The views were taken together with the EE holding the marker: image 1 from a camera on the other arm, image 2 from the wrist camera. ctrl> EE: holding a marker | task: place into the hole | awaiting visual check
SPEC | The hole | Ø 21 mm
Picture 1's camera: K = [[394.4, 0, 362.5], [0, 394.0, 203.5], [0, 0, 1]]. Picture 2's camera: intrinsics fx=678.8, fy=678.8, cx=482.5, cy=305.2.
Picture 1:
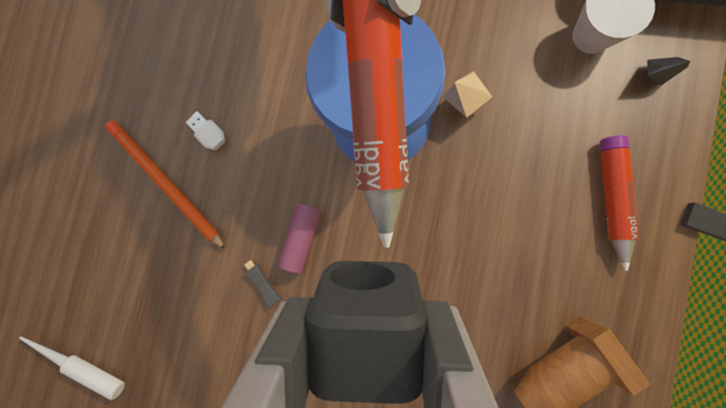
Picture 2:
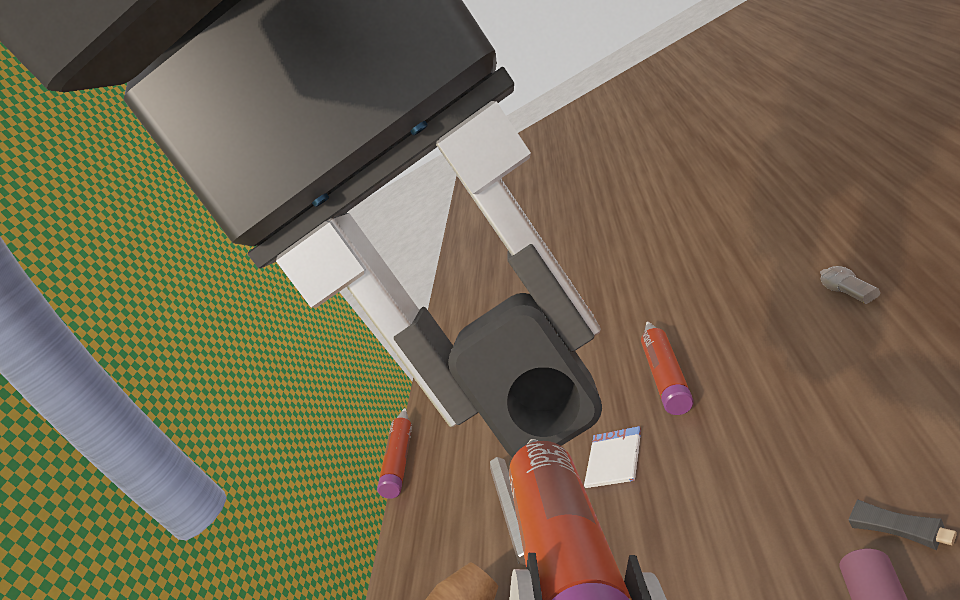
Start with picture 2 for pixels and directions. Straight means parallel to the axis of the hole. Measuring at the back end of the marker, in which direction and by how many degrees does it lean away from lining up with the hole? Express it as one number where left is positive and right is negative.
-6°
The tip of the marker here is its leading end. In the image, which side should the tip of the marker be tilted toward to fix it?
Right
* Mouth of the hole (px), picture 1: [362, 275]
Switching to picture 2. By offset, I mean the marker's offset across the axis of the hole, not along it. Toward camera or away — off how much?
8.6 mm away from the camera.
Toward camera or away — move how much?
8.6 mm toward the camera.
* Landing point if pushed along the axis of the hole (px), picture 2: [532, 431]
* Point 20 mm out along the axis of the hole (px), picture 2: [545, 427]
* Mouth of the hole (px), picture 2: [543, 402]
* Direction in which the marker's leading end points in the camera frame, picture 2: [-0.04, -0.18, 0.98]
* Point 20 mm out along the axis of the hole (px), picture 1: [363, 215]
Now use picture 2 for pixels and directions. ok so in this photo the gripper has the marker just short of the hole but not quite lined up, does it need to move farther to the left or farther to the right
farther to the right
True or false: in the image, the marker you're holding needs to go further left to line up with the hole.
False
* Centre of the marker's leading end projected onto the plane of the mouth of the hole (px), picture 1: [386, 269]
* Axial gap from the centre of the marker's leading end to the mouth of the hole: 8.0 mm
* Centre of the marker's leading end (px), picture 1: [386, 246]
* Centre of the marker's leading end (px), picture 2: [532, 441]
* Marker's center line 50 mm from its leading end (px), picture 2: [560, 533]
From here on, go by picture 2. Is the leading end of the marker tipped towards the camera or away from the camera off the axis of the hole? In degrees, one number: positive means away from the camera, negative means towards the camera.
-1
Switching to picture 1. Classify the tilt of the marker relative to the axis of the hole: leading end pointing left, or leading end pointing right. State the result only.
Right
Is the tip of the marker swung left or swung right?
It's swung right.
